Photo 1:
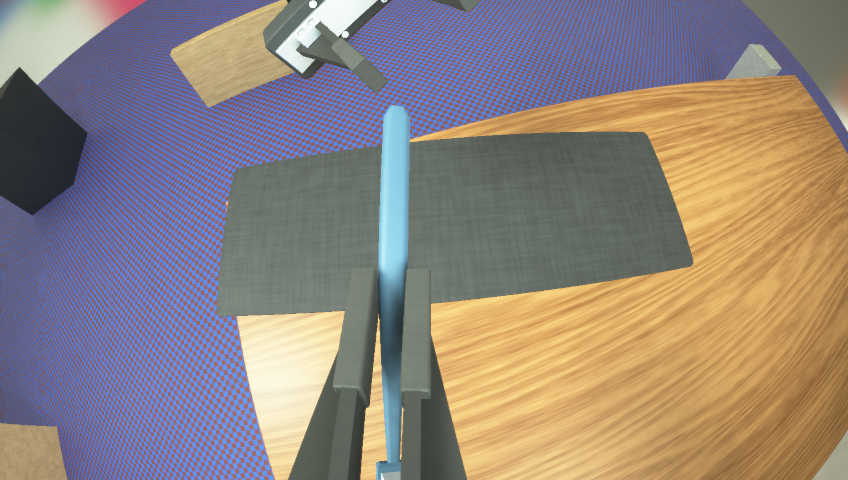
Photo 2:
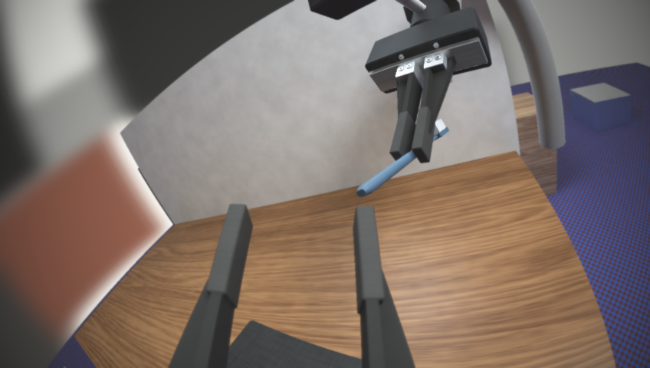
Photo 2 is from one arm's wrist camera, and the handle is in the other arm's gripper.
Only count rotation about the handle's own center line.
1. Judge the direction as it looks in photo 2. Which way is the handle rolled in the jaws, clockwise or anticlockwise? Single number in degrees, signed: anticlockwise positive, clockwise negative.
18
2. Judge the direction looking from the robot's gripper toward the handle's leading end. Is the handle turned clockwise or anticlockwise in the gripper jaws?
Clockwise
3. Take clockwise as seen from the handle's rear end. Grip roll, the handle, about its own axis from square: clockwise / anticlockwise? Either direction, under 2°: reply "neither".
Clockwise
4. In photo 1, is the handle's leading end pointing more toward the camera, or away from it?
Away
